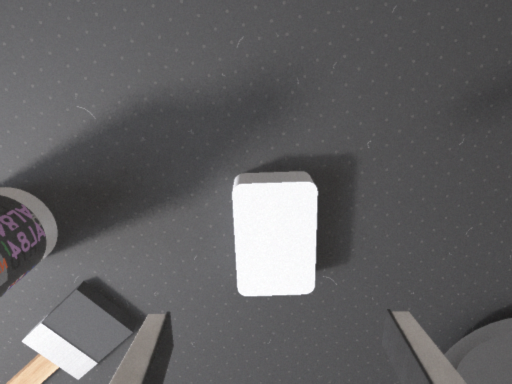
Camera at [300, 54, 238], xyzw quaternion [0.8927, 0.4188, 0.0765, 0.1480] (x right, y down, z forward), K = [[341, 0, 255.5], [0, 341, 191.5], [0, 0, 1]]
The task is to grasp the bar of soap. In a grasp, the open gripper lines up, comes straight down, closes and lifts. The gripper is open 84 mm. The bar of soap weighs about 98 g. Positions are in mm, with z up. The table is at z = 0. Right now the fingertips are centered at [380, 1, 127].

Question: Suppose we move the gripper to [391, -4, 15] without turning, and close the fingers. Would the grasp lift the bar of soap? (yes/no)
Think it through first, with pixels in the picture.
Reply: Open fingertips: [212, 231] and [328, 230]
Their height above the table: 15 mm
Way in: clear.
The fingers overlap it by 10 mm from their tips.
Width at the pads: 56 mm
Once gripped, the pads press on it head-on.
Weight: about 98 g
Center of mass: [274, 234], 4 mm horizontally from the middle of where it's gripped
The pads can hold that.
Answer: yes
